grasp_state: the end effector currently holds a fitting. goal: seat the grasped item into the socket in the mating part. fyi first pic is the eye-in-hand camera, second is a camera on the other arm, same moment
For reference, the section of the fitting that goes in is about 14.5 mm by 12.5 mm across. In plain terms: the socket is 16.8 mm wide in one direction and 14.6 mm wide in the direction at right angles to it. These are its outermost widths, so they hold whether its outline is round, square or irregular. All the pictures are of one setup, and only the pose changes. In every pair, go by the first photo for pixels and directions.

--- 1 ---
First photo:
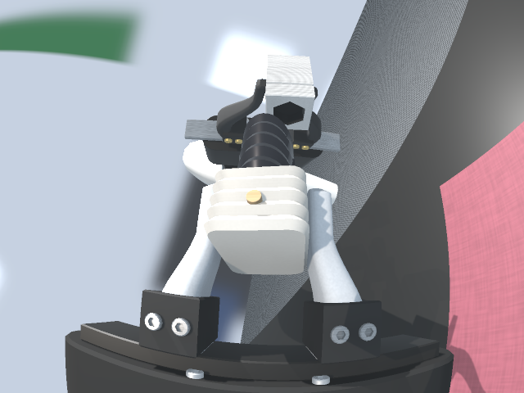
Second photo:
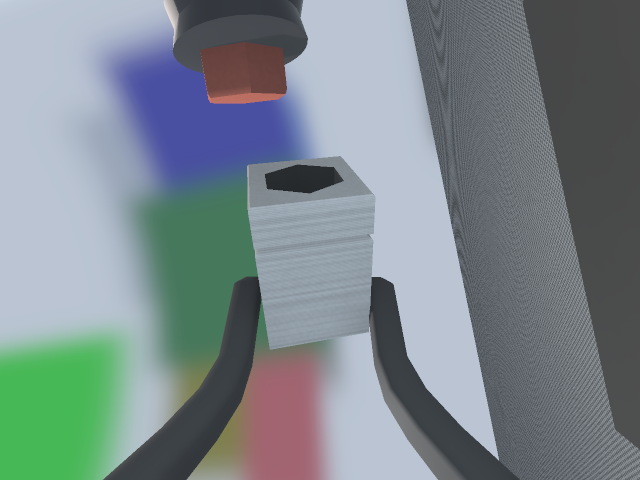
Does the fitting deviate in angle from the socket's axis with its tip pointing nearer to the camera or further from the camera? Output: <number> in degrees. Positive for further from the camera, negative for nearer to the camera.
14
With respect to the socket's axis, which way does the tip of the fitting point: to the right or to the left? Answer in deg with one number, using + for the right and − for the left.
0
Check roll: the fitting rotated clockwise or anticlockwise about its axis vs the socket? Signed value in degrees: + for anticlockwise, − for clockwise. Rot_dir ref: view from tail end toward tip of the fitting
7
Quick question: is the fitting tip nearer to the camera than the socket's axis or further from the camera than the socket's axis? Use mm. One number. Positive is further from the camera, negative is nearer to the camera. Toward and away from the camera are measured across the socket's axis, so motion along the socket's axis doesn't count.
0
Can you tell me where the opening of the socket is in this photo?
(288, 114)

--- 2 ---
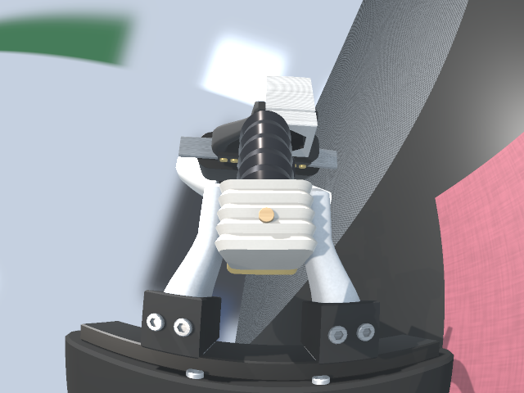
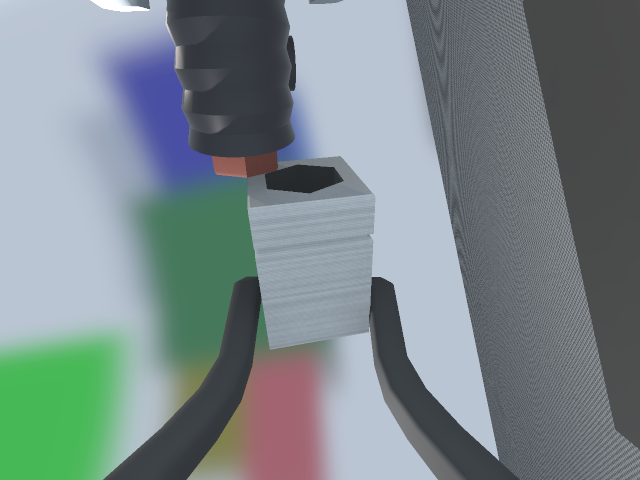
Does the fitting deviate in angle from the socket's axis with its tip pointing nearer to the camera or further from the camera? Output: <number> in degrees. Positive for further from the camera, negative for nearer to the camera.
2
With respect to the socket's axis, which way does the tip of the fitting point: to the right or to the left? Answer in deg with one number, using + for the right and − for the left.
-2
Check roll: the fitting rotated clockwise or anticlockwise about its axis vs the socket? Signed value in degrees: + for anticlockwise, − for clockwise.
0
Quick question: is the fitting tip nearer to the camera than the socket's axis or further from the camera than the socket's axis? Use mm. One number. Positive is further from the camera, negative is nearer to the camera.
-8
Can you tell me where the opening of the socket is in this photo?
(288, 141)

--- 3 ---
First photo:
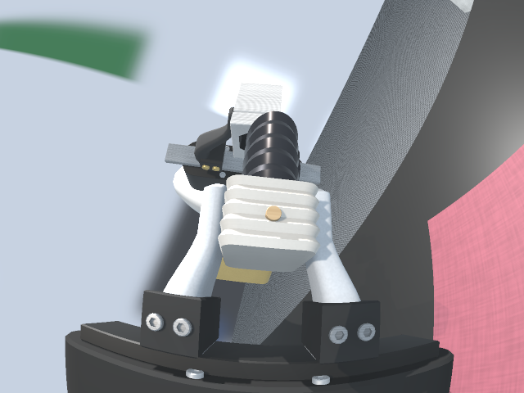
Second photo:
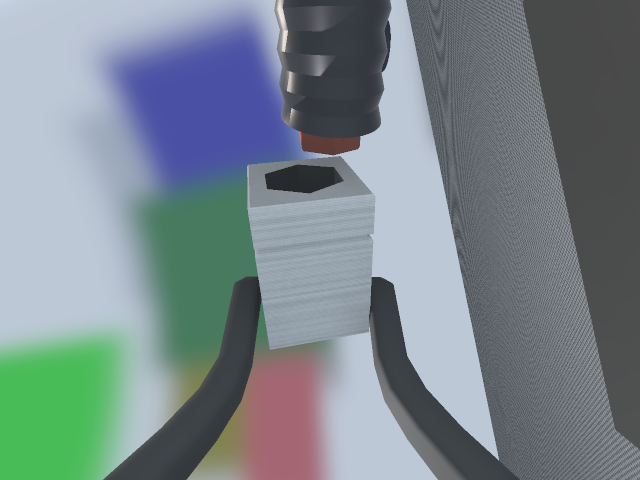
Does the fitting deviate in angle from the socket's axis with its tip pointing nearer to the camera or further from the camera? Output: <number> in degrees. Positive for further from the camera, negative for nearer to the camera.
-2
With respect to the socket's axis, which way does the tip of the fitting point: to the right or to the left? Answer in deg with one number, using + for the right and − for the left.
-2
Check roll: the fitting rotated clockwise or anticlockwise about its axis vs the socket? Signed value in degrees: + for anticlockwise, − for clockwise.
-5
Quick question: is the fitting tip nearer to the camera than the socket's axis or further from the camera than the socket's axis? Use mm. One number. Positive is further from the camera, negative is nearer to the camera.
-12
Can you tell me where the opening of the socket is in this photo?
(254, 143)

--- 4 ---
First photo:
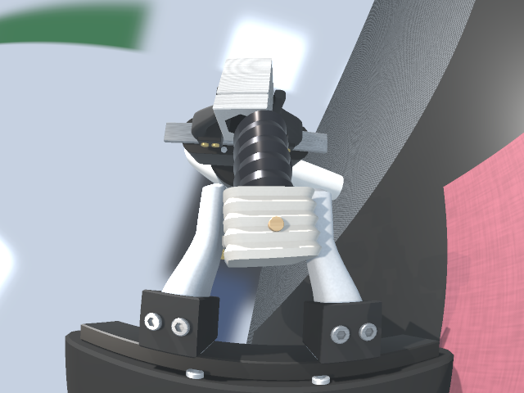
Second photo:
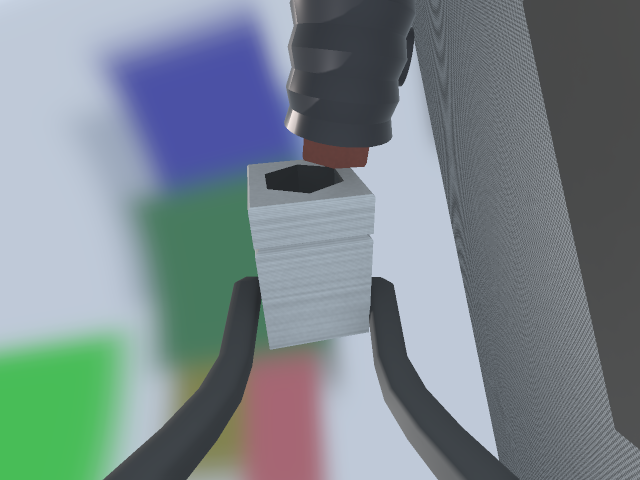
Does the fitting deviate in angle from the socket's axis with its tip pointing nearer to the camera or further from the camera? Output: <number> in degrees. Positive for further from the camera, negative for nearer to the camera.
2
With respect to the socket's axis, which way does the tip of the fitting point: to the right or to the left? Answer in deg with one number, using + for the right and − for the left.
-8
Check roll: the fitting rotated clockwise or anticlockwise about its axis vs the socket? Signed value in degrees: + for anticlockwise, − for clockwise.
-12
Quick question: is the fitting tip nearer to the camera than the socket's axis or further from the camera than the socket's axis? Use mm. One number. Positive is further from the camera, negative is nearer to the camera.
-4
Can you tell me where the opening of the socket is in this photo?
(243, 126)
